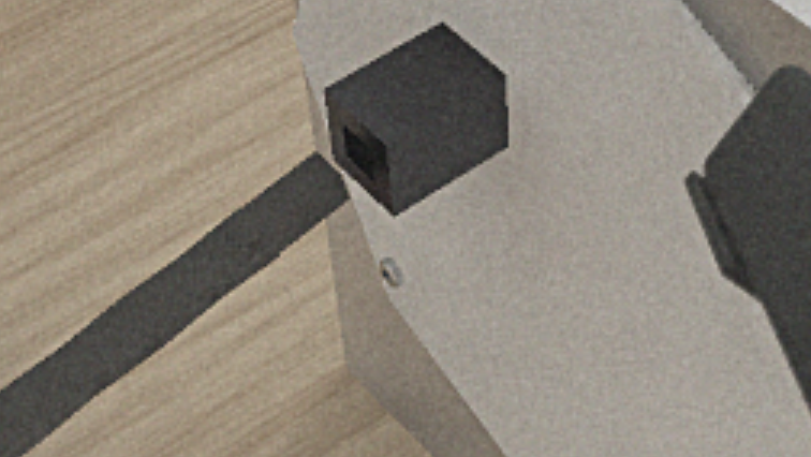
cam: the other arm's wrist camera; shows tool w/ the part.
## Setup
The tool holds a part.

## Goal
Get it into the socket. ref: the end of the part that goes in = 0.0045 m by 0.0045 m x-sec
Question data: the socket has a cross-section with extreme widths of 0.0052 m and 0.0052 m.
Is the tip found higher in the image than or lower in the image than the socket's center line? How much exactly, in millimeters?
0.5 mm lower

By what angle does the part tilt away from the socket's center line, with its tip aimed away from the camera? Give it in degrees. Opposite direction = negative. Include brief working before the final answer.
If it were straight, the part would be seen about 70° from end-on
It's seen about 77° from end-on
Its rear end leans 77 - 70 = 7° further from the camera, so its tip points nearer to the camera
Final answer: -7

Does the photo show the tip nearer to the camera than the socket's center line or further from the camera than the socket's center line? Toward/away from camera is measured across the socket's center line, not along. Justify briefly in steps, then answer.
Tip at (333, 174), socket at (358, 153)
Gap along the axis ≈ 2.5 mm
Pushed straight in, it lands at (352, 163)
Its miss has a component of 10.8 px further from the camera
Scale that way ≈ 3.38 px/mm
Offset = 10.8 / 3.38 = 3.2 mm
Final answer: further

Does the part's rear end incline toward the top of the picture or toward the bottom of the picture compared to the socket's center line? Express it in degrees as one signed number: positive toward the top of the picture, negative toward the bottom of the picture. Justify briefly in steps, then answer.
Tip at (333, 174)
30 mm back along its center line: (109, 347)
If it were straight, that would be at (95, 316)
The difference has a component of 34.5 px toward the bottom of the picture
At about 9.79 px/mm, that's 34.5 / 9.79 = 3.5 mm
Its rear end leans asin(3.5 / 30) = 7° that way, so its tip points toward the top of the picture
Final answer: -7

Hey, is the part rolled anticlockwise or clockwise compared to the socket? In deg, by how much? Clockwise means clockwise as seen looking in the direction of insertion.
Hard to tell from this view: probably between 8° clockwise and 28° anticlockwise. I'd look again from closer, or from another side.

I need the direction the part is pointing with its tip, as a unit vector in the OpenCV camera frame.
[0.75, -0.61, 0.26]
